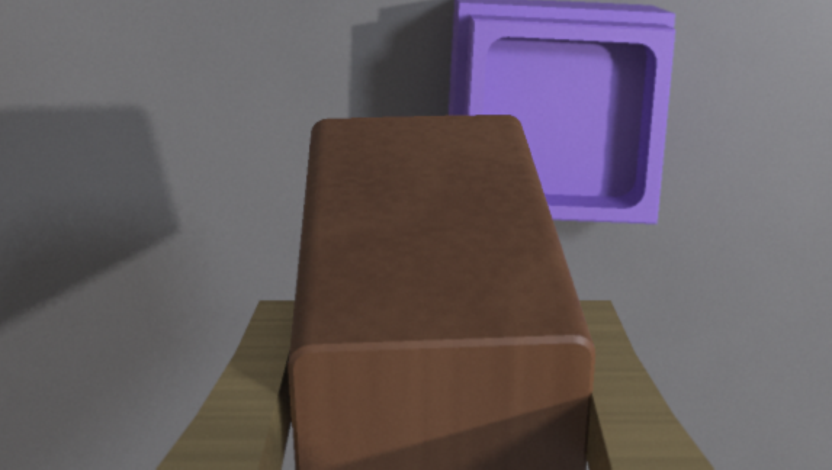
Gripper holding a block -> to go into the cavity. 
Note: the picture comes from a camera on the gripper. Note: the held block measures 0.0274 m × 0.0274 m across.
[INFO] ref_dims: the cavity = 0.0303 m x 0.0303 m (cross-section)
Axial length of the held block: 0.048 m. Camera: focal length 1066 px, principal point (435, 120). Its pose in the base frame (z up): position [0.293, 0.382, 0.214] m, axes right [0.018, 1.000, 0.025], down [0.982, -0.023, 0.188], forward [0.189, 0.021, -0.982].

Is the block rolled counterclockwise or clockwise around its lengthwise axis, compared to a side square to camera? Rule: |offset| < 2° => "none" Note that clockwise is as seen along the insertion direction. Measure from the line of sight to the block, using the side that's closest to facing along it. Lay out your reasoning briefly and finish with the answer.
Across its tip, its midline runs from (318, 210) to (515, 204)
Square to the camera, that would run from (318, 217) to (515, 197)
So it's rolled about 5° clockwise
Answer: Clockwise
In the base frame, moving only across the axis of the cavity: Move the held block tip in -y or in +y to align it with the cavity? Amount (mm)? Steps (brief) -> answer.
Move right ≈ 27.2 mm, along [0.02, 1.00, 0.00]
Move down in the image ≈ -2.0 mm, along [1.00, -0.02, 0.00]
y: 27.2 × 1.0 + -2.0 × -0.02 = 27.2 mm
Answer: 27.2 mm +y
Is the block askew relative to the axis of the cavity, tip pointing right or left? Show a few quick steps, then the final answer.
Tip at (417, 207)
30 mm back along its center line: (430, 343)
If it were straight, that would be at (419, 283)
The difference has a component of 11.0 px right
At about 9.3 px/mm, that's 11.0 / 9.3 = 1.2 mm
Its back end leans asin(1.2 / 30) = 2° that way, so its tip points left
Answer: Left
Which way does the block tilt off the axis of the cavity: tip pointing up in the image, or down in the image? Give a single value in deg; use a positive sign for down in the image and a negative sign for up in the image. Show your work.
Tip at (417, 207)
30 mm back along its center line: (430, 343)
If it were straight, that would be at (419, 283)
The difference has a component of 63.6 px down in the image
At about 8.81 px/mm, that's 63.6 / 8.81 = 7.2 mm
Its back end leans asin(7.2 / 30) = 14° that way, so its tip points up in the image
Answer: -14
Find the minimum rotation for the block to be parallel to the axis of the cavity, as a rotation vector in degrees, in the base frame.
[2, -14, 0]
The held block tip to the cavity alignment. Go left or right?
Right
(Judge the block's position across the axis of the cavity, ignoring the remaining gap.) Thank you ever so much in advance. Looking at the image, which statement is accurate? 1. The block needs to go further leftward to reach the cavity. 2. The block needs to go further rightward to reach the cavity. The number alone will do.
2
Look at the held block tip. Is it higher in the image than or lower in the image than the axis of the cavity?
Lower
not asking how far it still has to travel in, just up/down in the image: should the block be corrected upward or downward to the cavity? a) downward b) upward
b
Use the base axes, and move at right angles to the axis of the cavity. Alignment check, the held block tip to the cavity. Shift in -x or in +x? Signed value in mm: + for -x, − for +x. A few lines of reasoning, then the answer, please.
Move right ≈ 27.2 mm, along [0.02, 1.00, 0.00]
Move down in the image ≈ -2.0 mm, along [1.00, -0.02, 0.00]
x: 27.2 × 0.02 + -2.0 × 1.0 = -1.5 mm
Answer: +1.5
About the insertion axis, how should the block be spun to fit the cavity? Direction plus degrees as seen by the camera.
CW 3°
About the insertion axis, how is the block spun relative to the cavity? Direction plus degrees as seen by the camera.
CCW 3°
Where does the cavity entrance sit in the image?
(567, 124)
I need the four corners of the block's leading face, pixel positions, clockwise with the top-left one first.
(313, 120), (518, 115), (512, 287), (322, 293)
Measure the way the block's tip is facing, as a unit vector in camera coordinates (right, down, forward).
[-0.06, -0.42, 0.91]
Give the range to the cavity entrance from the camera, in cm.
19.2 cm
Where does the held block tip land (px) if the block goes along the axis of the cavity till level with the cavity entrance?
(414, 135)
